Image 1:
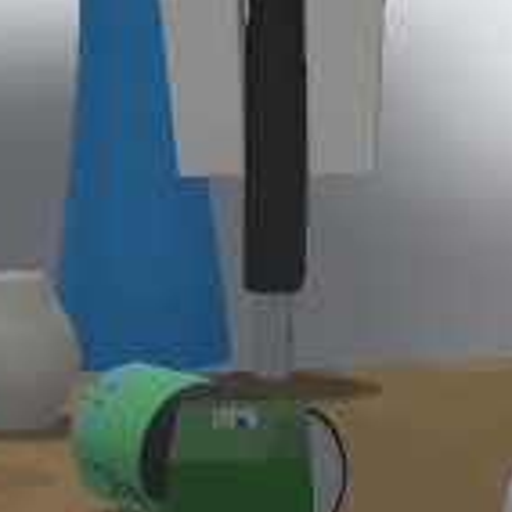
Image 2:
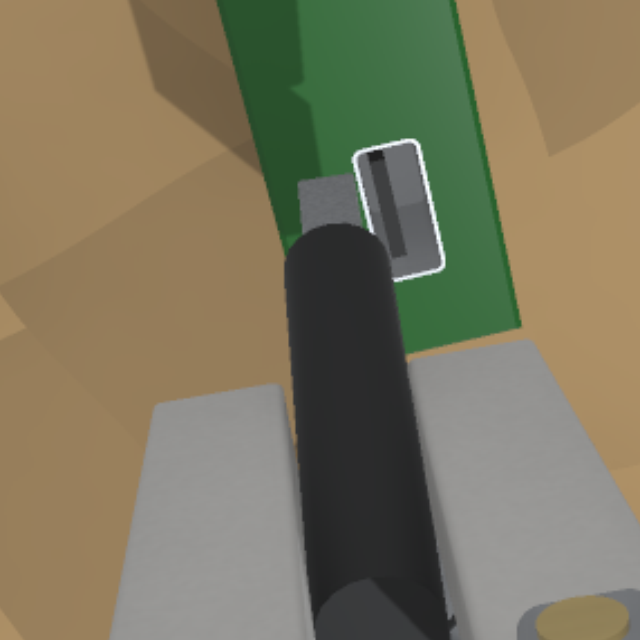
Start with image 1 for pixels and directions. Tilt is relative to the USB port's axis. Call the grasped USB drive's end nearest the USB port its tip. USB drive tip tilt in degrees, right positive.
-2
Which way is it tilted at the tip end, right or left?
left
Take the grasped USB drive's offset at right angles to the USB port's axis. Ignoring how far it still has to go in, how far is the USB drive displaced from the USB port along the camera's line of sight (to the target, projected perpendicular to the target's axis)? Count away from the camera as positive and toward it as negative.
-3 mm
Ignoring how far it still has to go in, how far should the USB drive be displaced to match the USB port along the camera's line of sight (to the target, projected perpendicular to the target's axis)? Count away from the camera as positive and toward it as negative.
+3 mm
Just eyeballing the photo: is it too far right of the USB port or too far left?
It's too far right.
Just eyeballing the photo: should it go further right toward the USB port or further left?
It should go further left.
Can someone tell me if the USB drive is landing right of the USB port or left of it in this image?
It's landing right of it.
